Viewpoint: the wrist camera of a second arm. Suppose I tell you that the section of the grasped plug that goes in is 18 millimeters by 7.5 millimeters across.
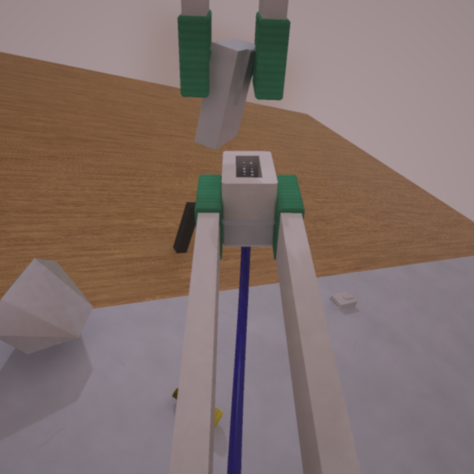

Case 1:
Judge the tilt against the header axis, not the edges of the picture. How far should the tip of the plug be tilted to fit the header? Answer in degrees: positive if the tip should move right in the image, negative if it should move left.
+13°
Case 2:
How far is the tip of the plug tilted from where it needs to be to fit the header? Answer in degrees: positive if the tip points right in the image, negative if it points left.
-13°
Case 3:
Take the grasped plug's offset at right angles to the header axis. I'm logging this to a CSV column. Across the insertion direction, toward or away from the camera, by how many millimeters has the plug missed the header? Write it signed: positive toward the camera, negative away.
-4.2
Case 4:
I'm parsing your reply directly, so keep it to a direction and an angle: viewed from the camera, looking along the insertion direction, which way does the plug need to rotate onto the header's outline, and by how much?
counterclockwise 22°
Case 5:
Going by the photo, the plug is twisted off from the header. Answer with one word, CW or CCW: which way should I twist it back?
CCW
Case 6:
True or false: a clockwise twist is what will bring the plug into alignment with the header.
False
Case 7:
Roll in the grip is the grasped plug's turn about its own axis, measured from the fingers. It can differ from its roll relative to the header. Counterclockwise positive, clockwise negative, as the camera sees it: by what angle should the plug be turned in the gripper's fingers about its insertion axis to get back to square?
23°
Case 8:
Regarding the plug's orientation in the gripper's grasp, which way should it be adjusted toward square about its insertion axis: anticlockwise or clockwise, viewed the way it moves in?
Anticlockwise
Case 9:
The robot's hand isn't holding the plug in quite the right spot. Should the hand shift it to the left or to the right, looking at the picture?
It should shift it to the right.
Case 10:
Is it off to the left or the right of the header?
left
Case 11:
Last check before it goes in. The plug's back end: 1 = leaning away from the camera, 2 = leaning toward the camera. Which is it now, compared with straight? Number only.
2
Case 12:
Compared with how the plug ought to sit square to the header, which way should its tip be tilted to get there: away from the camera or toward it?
Toward it
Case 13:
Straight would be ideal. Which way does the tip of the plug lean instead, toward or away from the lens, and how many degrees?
Away from the lens, 2°
